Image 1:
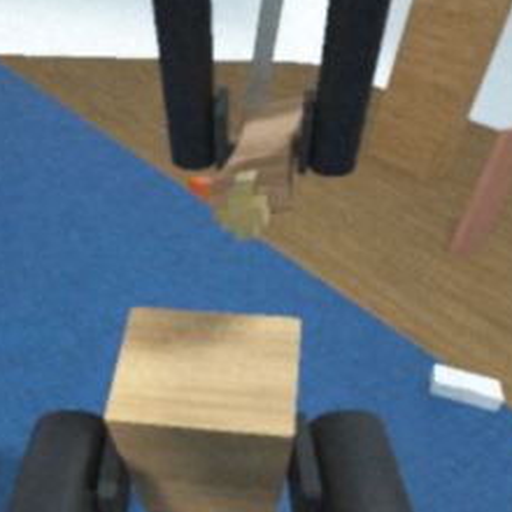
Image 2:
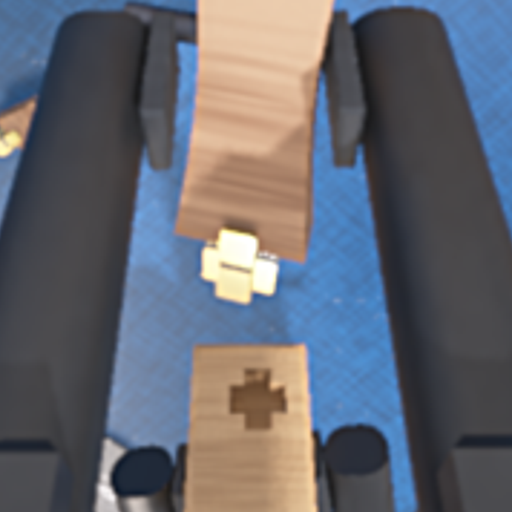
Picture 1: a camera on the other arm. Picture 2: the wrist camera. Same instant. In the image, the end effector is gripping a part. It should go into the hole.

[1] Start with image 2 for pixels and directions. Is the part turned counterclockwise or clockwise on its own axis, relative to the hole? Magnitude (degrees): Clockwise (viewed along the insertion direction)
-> Clockwise, 14°

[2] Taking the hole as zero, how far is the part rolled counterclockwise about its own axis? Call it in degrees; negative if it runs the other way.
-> -14

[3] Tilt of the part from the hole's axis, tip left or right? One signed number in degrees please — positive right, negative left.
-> -5

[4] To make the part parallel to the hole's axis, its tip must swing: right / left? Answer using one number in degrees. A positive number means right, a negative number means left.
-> +5

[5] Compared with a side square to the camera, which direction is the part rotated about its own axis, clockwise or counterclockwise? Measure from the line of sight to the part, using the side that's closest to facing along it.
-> Clockwise

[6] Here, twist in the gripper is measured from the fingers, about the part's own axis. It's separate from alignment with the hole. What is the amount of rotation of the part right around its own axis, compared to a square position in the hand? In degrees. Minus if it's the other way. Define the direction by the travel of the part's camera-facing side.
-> -13

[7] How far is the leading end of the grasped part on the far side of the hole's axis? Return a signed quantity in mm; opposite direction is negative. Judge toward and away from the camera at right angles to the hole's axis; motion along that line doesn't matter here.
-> +0.6

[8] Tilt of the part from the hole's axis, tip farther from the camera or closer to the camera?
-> Closer

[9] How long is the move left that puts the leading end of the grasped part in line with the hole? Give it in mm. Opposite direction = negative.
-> -2.1

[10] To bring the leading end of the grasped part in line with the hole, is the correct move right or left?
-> Right
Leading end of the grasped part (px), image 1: [241, 219]
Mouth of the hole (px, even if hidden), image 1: [229, 403]
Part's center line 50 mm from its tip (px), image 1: [278, 121]
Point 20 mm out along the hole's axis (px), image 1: [242, 300]
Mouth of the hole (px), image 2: [257, 398]
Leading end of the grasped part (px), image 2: [240, 274]
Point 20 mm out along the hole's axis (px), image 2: [257, 345]
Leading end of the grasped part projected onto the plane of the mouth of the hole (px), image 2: [244, 394]
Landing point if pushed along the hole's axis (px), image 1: [216, 404]

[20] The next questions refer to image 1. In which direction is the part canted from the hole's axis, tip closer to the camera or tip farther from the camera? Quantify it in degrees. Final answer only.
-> Closer, 14°

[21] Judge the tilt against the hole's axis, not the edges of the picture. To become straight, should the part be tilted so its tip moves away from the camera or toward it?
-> It should be tilted so its tip moves away from the camera.

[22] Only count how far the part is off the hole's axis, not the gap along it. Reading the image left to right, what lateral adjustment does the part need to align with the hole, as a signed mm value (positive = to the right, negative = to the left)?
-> +2.0 mm

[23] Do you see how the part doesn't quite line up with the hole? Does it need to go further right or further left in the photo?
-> It needs to go further right.
